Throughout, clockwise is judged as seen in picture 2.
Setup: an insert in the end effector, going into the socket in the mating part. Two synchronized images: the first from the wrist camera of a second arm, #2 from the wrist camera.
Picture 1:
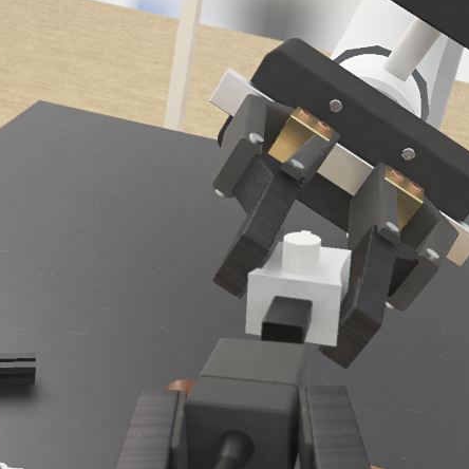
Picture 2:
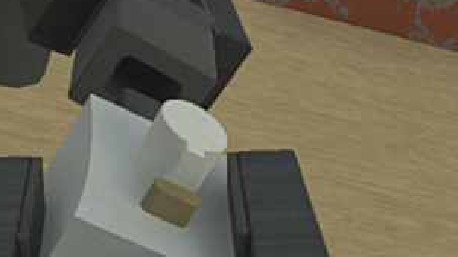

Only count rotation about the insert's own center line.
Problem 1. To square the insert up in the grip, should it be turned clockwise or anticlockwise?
Anticlockwise
